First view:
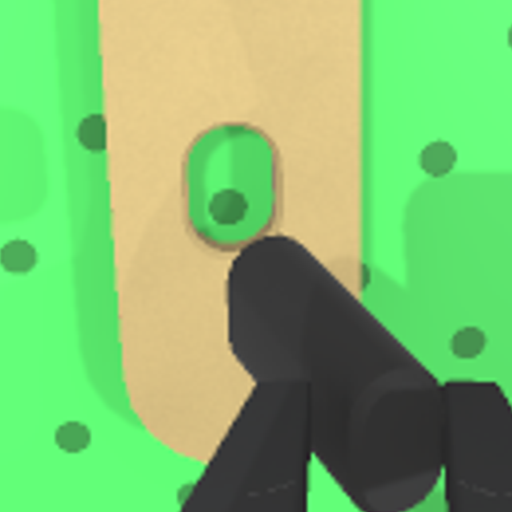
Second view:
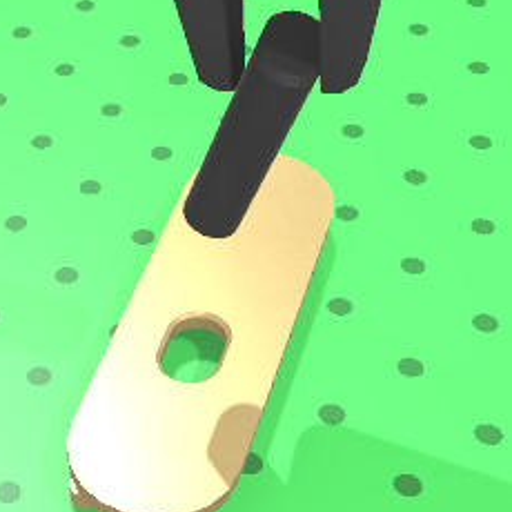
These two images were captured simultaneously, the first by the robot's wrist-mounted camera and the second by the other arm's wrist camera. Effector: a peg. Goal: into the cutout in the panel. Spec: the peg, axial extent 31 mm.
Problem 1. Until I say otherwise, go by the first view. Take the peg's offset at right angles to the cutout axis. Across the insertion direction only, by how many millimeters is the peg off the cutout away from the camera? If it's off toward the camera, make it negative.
-0.8 mm
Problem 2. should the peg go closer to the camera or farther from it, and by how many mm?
farther from the camera, 0.8 mm
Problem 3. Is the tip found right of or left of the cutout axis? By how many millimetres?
Right, 0.6 mm
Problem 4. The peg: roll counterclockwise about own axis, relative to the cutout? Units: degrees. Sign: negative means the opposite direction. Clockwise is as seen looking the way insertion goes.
0
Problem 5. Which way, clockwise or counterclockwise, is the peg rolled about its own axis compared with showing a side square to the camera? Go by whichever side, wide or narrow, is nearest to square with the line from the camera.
Clockwise
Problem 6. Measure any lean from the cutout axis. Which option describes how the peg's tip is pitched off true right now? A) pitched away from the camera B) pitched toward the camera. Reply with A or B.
B
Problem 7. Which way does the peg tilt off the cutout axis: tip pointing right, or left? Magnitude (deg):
Left, 15°
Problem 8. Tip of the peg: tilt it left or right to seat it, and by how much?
Right by 15°
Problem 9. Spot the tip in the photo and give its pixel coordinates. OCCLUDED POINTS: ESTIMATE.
(266, 299)
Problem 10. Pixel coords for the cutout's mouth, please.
(232, 192)
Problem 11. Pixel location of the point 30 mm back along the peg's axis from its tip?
(399, 447)
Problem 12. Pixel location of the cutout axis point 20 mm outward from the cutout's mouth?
(251, 262)
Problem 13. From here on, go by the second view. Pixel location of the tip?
(214, 207)
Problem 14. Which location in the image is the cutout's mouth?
(194, 346)
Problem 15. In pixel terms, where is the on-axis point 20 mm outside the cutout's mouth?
(204, 262)
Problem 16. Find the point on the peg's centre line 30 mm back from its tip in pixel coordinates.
(293, 45)
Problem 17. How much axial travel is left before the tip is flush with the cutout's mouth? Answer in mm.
30.8 mm
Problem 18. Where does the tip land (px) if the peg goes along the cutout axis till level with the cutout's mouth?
(197, 343)
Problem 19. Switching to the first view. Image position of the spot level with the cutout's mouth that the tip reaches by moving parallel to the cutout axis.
(235, 185)
